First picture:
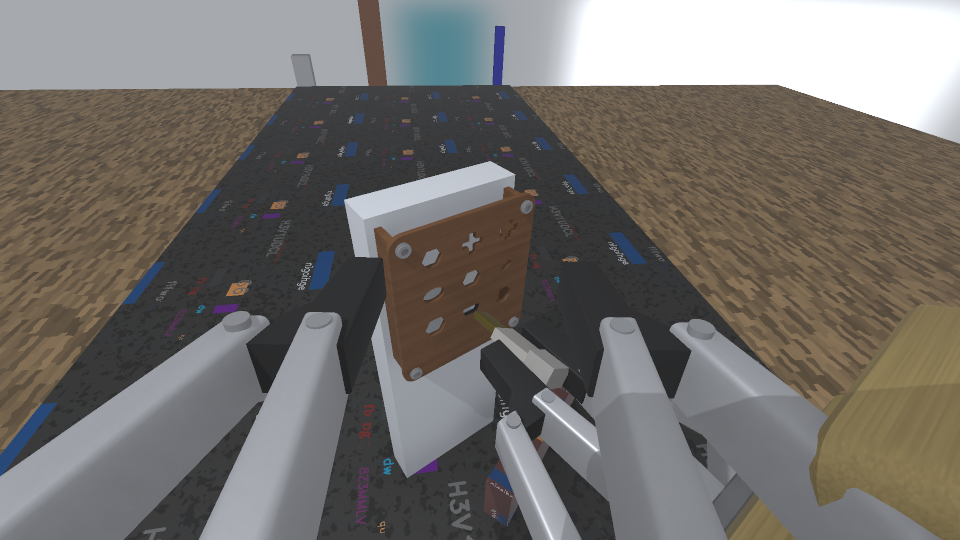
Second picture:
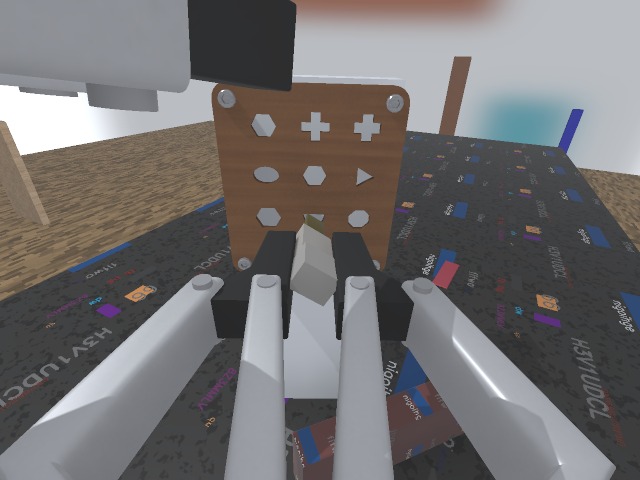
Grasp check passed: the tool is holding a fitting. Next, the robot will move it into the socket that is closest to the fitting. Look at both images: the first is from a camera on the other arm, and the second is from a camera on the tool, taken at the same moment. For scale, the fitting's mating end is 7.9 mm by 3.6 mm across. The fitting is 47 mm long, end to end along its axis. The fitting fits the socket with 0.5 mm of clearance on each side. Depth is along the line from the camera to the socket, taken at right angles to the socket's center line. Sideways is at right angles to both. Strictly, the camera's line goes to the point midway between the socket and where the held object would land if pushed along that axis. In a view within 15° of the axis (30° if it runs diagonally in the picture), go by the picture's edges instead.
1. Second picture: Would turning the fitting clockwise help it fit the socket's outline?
No.

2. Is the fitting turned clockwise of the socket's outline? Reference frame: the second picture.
Yes.

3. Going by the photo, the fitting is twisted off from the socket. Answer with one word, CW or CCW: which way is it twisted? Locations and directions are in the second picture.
CW

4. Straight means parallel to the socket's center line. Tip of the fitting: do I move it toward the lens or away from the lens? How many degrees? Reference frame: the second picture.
Toward the lens, 6°

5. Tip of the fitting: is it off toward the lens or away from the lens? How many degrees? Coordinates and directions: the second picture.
Away from the lens, 6°

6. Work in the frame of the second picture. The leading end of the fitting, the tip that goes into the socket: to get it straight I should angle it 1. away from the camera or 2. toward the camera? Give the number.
2

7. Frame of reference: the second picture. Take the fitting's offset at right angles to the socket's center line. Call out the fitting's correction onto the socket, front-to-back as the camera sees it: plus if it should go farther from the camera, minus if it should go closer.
+2.1 mm
